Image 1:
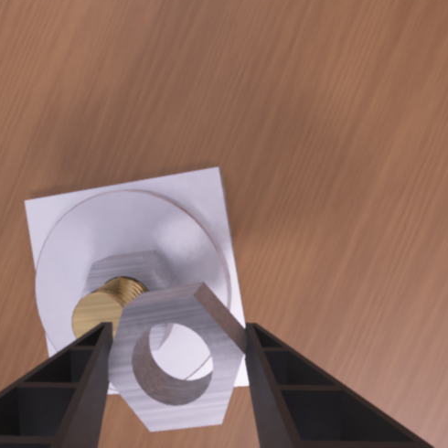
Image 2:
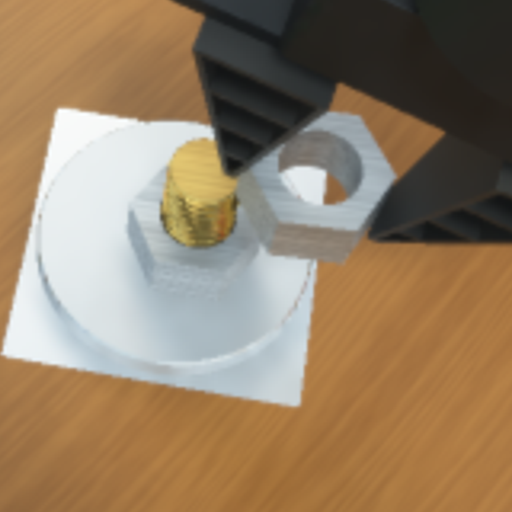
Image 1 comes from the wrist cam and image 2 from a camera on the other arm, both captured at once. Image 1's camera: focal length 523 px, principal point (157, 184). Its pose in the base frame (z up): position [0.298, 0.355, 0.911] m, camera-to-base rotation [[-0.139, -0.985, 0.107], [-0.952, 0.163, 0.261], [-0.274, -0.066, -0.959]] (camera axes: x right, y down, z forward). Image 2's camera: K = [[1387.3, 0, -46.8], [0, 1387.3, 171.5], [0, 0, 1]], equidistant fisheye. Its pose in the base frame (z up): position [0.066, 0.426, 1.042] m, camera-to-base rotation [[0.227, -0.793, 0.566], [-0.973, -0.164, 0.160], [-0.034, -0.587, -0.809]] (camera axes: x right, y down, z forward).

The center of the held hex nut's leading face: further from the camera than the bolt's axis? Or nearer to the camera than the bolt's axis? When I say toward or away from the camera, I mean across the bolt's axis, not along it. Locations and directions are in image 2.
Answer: Nearer

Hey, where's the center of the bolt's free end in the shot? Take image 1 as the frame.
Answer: (100, 324)

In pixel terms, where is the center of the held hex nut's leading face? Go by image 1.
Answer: (184, 343)

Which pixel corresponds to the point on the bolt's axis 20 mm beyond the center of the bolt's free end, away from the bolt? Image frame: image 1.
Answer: (72, 345)

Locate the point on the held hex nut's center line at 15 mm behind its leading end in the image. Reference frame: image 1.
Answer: (173, 361)

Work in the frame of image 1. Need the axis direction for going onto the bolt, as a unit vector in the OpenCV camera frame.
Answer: [0.26, -0.02, 0.97]

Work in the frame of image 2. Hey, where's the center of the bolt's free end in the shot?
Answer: (207, 169)

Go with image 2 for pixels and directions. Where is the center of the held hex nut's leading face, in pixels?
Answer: (308, 202)

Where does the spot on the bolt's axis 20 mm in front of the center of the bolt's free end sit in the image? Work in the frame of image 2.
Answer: (215, 125)

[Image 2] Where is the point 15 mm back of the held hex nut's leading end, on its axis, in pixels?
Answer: (319, 171)

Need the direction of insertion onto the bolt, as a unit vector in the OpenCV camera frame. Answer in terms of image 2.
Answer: [0.05, 0.52, 0.85]

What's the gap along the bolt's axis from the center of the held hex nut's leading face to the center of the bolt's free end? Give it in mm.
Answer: 3.3 mm

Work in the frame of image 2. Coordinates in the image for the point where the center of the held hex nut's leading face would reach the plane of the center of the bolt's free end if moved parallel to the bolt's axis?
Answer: (305, 209)

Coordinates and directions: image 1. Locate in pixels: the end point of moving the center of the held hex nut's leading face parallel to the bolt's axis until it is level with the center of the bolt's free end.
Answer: (187, 339)

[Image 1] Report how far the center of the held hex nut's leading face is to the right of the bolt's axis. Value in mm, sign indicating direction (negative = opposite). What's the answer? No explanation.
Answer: 26.7

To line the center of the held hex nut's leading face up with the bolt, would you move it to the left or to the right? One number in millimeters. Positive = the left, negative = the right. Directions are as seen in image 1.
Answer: 26.7

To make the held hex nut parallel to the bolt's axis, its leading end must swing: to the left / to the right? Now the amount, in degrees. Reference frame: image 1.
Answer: Right, 1 deg
